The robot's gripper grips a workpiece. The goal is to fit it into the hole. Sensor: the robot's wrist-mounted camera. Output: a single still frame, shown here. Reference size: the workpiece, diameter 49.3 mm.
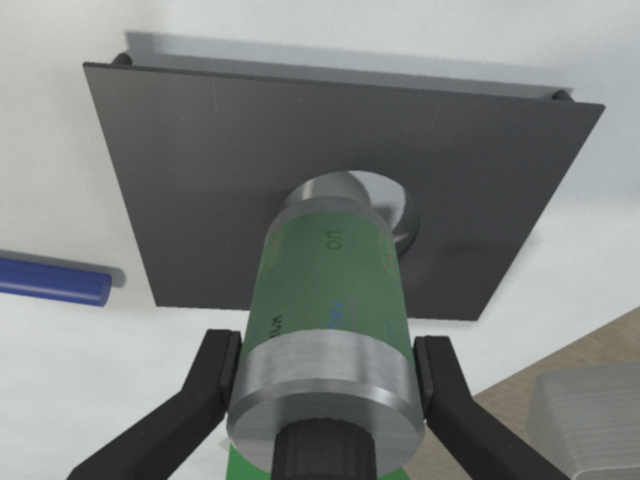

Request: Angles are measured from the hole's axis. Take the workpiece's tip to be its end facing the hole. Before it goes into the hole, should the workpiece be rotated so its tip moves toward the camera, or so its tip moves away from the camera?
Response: It should be rotated so its tip moves toward the camera.

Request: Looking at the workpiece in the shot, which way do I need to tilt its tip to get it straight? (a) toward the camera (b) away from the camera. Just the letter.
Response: a

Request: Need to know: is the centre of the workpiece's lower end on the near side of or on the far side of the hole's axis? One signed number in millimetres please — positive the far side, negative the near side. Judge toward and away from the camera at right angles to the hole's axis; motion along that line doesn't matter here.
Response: 0.2

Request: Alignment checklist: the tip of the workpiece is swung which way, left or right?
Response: right

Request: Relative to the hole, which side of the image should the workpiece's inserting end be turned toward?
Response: Left
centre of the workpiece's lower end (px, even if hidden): [329, 246]
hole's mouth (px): [347, 229]
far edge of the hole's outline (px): [349, 276]
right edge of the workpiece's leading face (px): [388, 245]
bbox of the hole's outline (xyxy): [276, 170, 419, 276]
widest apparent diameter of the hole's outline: 144 px
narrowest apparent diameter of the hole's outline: 104 px
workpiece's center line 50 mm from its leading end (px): [326, 354]
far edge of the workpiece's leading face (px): [332, 288]
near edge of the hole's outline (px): [345, 171]
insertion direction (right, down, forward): [-0.01, -0.71, 0.71]
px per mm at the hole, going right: 2.5
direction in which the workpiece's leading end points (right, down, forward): [0.03, -0.62, 0.79]
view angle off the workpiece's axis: 39.1 degrees
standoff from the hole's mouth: 8.9 mm
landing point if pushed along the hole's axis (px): [329, 231]
